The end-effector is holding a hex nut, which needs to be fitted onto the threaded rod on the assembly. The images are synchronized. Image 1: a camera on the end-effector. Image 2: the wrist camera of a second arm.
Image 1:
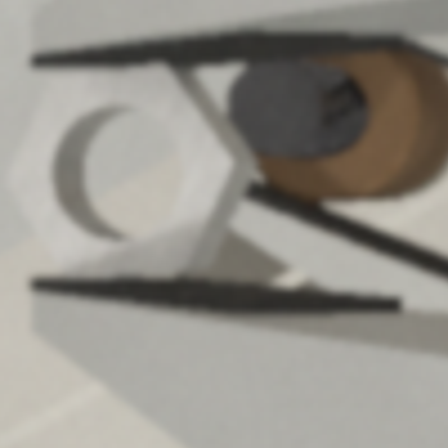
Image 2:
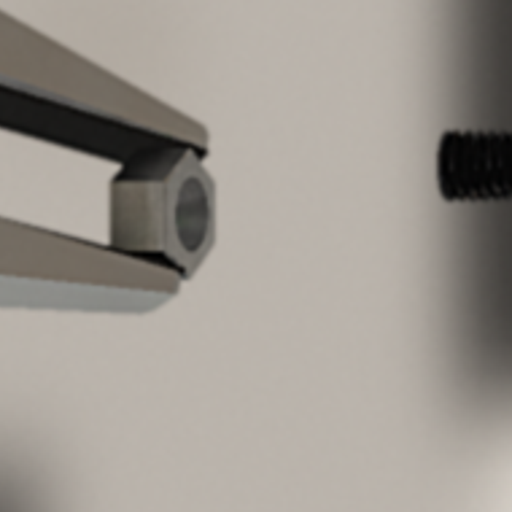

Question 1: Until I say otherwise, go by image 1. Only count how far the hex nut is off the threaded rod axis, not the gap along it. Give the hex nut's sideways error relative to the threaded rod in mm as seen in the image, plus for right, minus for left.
-1.7 mm
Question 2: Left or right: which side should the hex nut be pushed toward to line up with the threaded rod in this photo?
right
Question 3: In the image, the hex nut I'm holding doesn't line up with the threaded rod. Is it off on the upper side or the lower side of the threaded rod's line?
lower
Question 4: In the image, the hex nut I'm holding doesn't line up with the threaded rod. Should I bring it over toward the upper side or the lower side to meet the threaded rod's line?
upper
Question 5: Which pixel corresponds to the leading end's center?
(146, 173)
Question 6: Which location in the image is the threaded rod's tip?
(273, 106)
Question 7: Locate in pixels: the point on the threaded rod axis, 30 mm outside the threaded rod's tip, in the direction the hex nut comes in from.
(169, 93)
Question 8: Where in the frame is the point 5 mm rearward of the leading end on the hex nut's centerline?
(124, 173)
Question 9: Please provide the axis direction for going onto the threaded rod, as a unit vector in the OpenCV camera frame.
[0.41, 0.00, 0.91]
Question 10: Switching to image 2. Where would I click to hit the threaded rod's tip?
(445, 165)
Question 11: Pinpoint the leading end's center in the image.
(192, 214)
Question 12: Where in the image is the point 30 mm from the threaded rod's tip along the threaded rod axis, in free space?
(187, 166)
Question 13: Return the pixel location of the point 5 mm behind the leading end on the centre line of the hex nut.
(151, 214)
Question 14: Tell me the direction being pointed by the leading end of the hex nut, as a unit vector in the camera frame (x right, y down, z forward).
[0.97, 0.00, -0.25]
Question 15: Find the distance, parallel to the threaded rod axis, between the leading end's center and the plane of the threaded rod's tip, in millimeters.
29.1 mm
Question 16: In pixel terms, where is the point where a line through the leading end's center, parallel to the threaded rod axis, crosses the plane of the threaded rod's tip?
(444, 216)
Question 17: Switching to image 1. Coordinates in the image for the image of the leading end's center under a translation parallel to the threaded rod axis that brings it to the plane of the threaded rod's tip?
(251, 173)
